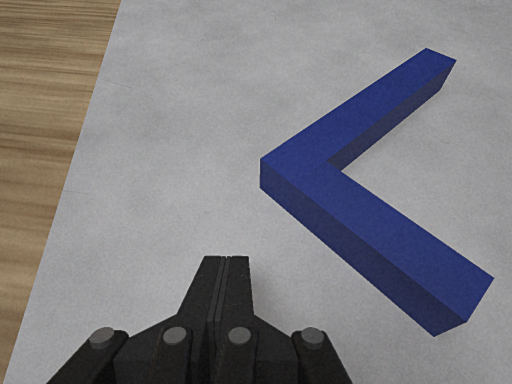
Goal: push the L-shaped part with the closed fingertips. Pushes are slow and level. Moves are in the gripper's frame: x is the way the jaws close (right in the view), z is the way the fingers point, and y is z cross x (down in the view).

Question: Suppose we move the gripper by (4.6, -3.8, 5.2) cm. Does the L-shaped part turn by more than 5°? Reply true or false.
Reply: true

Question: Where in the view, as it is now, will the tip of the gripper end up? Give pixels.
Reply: (331, 153)

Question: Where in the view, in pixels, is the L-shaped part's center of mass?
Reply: (369, 149)

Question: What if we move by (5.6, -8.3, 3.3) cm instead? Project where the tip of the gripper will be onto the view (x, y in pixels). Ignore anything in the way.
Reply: (378, 40)
